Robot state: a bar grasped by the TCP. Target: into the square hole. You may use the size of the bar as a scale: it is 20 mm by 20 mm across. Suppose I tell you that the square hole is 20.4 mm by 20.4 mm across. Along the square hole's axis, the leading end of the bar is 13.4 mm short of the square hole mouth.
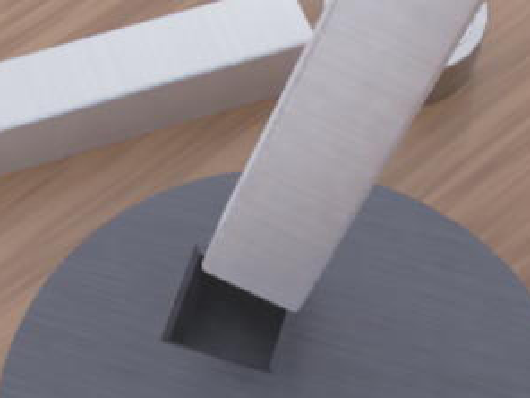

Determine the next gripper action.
Swing the bar's back end 17.6° left and 14.8° closer to the camera, pivoting on its tip. Move the bar 4.9 mm left and 4.3 mm closer to the camera. Then slide it straight in.

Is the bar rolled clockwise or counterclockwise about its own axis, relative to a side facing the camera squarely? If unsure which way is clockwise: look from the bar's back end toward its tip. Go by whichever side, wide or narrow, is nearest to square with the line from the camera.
Counterclockwise

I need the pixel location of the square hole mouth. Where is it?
(233, 306)

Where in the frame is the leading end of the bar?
(262, 256)

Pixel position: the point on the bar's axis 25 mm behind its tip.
(311, 166)

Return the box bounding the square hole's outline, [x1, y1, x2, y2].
[168, 250, 297, 366]

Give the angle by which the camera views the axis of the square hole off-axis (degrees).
26.6

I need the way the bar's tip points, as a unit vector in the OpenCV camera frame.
[-0.29, 0.65, 0.70]

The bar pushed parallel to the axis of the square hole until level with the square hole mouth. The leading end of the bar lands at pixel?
(259, 289)

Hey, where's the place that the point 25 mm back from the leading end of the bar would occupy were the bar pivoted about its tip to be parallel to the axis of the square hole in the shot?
(267, 187)

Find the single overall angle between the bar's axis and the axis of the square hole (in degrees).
22.8
